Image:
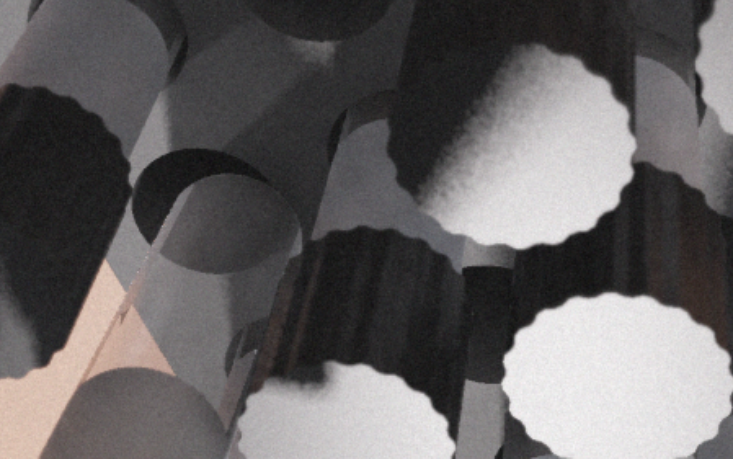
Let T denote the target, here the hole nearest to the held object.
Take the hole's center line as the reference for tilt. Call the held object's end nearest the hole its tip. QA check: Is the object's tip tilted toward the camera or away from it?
The tip is tilted 7.6° away from the camera.
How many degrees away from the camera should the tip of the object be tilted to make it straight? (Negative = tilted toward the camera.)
-7.6°
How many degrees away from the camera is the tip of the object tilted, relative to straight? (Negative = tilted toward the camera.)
7.6°
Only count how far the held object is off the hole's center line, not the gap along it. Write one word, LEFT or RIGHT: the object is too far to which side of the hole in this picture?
RIGHT
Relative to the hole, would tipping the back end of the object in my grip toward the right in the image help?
Yes
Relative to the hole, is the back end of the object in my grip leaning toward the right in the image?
No
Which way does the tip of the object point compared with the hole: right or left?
Right
